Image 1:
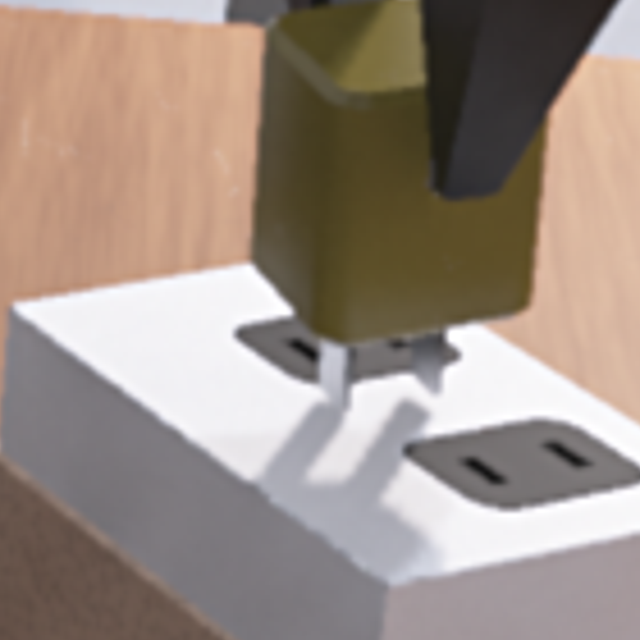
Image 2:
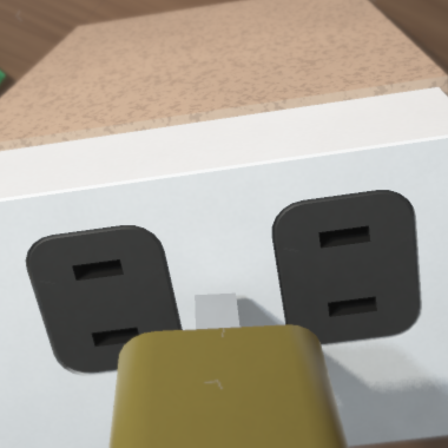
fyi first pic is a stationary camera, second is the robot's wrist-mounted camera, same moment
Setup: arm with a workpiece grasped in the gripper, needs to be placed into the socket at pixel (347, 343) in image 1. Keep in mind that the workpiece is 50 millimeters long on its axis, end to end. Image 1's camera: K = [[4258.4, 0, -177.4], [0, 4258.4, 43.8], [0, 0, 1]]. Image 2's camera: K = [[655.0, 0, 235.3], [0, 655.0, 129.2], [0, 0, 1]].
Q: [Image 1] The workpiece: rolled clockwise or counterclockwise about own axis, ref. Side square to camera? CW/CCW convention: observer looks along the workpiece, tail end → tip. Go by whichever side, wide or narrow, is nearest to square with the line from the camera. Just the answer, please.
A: counterclockwise
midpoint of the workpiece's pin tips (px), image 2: [215, 328]
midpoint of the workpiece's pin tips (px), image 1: [380, 394]
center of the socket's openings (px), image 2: [107, 304]
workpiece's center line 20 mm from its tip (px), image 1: [391, 255]
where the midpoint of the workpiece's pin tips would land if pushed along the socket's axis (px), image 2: [215, 324]
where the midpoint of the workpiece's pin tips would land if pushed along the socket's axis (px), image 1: [379, 400]
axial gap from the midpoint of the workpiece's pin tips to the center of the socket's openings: 0.9 mm
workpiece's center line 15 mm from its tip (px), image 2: [221, 404]
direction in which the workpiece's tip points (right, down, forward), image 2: [-0.08, -0.43, 0.90]
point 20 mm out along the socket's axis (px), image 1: [362, 202]
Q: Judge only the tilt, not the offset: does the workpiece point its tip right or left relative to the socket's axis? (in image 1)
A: right
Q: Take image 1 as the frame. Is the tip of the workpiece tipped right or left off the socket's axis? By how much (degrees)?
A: 1.7° right
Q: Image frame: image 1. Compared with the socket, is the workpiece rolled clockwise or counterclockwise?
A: clockwise
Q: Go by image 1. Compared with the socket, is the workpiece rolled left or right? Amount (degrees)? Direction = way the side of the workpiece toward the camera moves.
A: 9.0° left
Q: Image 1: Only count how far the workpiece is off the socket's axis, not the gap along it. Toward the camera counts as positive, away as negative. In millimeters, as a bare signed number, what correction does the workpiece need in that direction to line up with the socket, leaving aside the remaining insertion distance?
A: -16.8
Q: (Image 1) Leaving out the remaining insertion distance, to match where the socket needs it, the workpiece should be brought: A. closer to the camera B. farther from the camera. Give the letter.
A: B
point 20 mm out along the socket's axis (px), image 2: [78, 398]
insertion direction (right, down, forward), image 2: [0.00, -0.36, 0.93]
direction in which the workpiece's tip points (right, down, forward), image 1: [-0.01, 0.90, 0.44]
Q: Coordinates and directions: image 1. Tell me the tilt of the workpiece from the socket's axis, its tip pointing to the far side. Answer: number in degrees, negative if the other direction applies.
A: 6.3
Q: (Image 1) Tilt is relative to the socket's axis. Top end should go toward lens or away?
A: away
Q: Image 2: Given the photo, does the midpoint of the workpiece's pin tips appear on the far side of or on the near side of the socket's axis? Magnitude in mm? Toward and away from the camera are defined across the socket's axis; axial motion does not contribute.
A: 0.6 mm to the far side
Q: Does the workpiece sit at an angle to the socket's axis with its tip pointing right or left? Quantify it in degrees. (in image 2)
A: 5.4° left
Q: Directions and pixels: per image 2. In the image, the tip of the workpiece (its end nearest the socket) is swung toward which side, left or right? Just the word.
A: left
